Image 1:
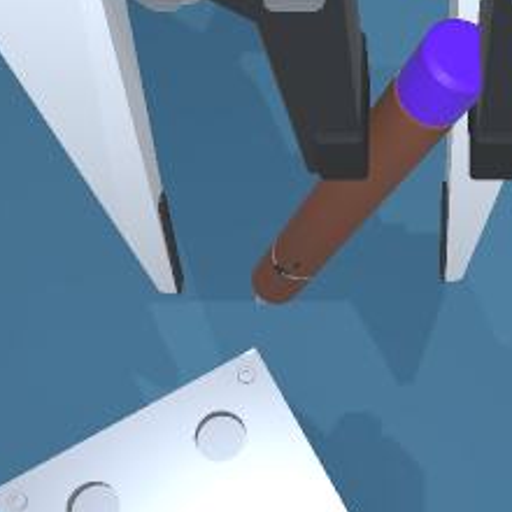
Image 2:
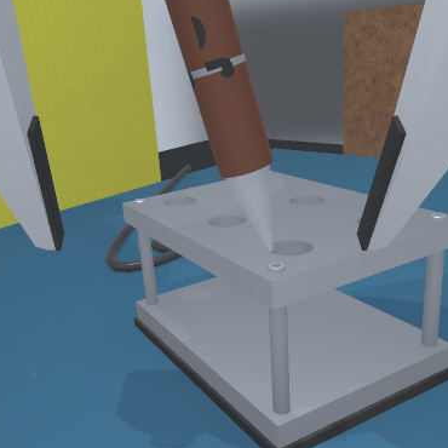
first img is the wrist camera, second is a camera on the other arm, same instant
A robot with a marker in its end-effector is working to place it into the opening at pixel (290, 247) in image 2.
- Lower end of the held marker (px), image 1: (258, 301)
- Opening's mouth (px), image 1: (220, 436)
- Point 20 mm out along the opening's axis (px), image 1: (216, 422)
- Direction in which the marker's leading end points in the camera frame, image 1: [-0.34, 0.34, 0.88]
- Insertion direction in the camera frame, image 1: [-0.12, 0.36, 0.93]
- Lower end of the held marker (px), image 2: (270, 249)
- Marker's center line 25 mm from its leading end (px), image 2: (240, 146)
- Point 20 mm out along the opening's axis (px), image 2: (288, 180)
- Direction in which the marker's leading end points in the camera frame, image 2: [0.31, 0.89, 0.33]
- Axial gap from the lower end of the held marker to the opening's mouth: 12.1 mm
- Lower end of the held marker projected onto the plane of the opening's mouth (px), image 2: (272, 297)
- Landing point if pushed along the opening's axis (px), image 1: (259, 314)
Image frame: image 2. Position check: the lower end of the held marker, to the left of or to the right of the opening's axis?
Left
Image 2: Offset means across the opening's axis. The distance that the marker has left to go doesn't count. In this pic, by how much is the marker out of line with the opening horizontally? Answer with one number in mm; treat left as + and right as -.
+5.0 mm
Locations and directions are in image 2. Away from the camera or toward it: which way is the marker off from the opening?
toward
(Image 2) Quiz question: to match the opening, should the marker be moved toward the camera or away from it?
Away from it
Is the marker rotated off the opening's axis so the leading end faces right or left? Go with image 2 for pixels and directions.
Right
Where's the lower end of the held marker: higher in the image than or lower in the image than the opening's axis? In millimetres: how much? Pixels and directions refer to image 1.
32.2 mm higher
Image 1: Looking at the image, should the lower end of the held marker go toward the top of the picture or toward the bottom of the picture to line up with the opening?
Down
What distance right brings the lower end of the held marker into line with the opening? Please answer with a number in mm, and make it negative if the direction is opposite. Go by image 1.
-8.0
